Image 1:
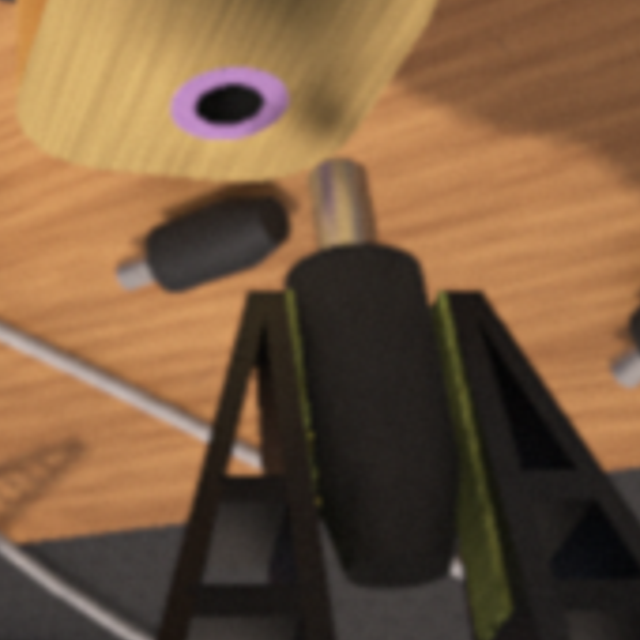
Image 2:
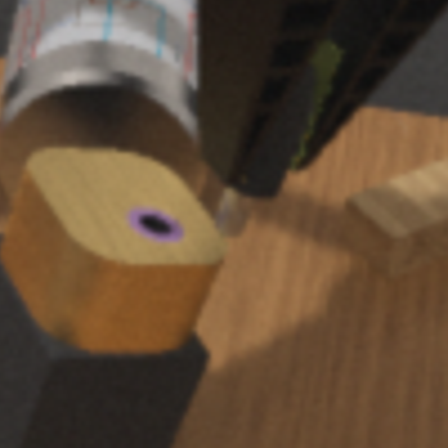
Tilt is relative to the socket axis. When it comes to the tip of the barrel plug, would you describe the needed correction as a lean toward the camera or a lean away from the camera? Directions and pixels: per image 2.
Toward

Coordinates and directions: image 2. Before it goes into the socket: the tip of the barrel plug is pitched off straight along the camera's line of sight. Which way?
Away from the lens

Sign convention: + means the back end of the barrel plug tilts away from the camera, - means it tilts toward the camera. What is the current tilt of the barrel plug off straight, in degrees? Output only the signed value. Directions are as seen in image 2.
-2

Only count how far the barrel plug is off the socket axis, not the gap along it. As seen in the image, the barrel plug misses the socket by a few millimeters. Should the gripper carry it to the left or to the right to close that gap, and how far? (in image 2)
To the left, 11.8 mm

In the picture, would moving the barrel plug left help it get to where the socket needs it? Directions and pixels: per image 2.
Yes

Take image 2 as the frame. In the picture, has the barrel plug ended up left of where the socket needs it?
No

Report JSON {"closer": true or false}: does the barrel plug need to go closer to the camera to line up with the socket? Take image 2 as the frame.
{"closer": true}
